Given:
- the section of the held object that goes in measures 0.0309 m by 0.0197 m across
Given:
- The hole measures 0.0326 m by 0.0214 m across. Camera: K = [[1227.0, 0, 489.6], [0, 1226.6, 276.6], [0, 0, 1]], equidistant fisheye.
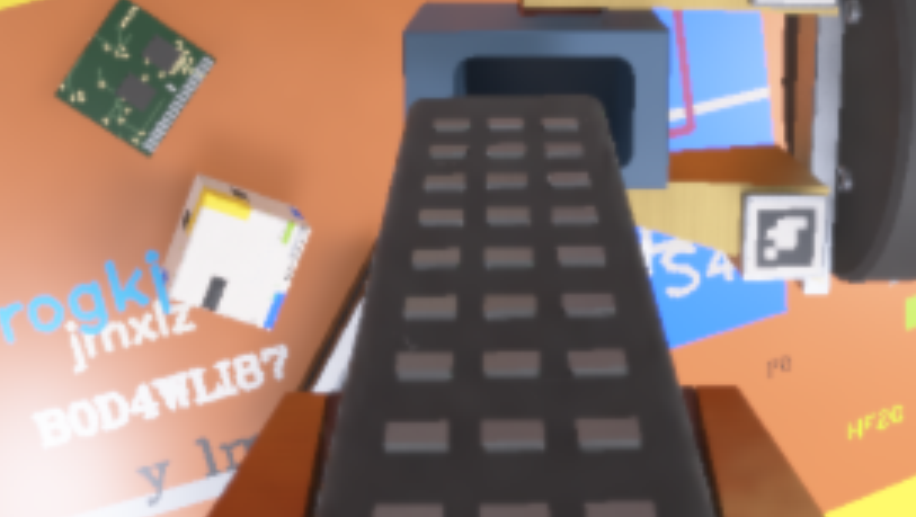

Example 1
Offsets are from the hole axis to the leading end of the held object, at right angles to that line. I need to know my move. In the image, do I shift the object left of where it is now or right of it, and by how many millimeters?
Right of it, 6.6 mm

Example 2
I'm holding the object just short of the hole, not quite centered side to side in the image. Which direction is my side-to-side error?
Leftward.

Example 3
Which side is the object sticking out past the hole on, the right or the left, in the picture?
left

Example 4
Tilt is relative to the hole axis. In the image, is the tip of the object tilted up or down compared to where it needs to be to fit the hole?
up

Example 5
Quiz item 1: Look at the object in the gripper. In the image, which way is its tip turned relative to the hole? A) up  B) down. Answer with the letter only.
A

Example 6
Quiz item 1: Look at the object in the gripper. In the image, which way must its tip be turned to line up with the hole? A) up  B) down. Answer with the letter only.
B

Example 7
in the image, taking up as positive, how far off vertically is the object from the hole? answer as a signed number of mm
-1.0 mm

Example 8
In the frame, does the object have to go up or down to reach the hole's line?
It has to go up in the frame.
